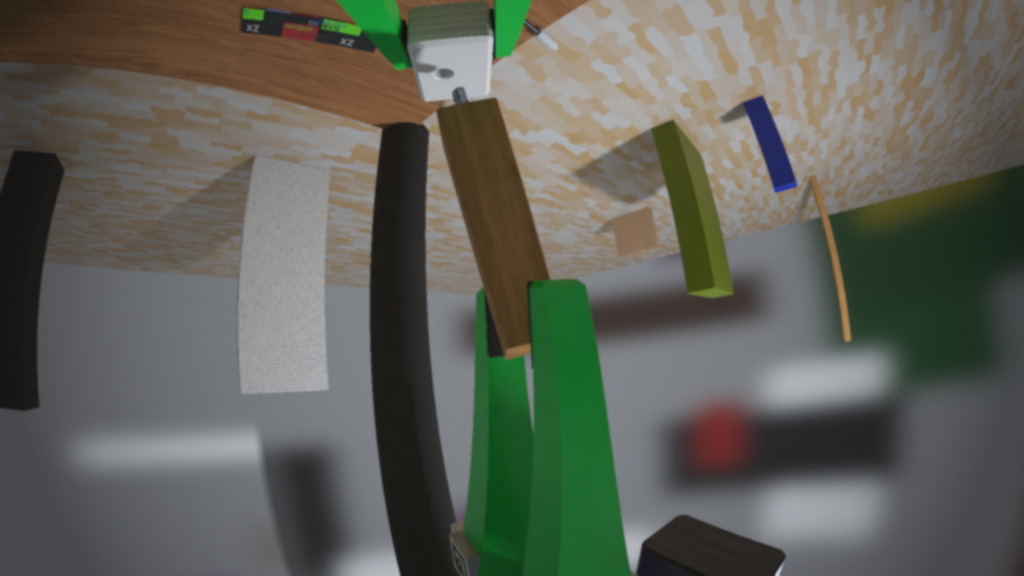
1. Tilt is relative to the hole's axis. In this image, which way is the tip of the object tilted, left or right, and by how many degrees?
Left, 7.0 degrees
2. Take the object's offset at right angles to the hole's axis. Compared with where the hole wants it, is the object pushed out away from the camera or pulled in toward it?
Pulled in
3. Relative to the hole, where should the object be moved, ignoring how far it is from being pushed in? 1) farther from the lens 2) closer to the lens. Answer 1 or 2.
1
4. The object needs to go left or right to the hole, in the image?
Left
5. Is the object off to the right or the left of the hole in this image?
The right
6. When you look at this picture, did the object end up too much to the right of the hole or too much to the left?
right
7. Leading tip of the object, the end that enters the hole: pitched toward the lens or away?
Away
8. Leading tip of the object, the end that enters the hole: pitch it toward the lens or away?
Toward the lens
